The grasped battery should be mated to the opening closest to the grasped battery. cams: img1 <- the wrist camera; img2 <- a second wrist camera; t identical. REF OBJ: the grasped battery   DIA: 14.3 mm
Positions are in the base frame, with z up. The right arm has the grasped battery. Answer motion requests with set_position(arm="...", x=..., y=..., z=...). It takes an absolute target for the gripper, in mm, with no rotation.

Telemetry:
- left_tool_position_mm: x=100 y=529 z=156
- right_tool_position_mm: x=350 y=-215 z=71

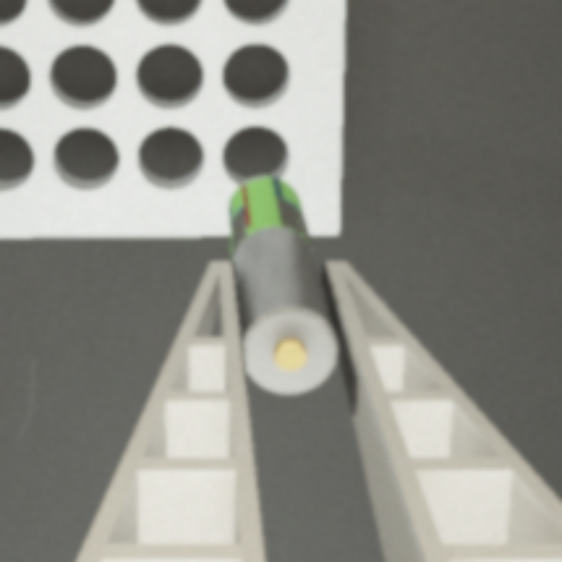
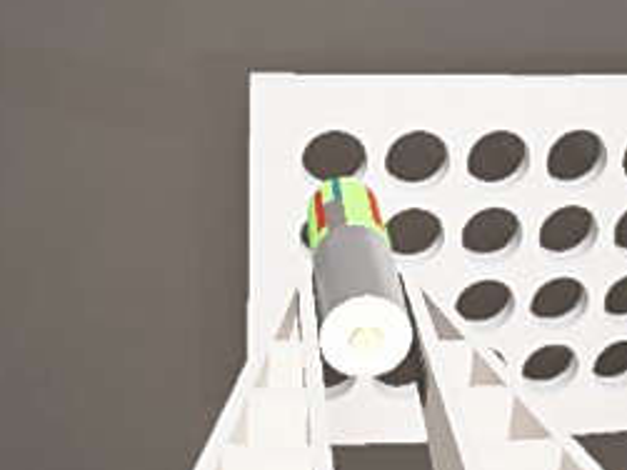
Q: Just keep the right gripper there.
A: set_position(arm="right", x=350, y=-215, z=71)
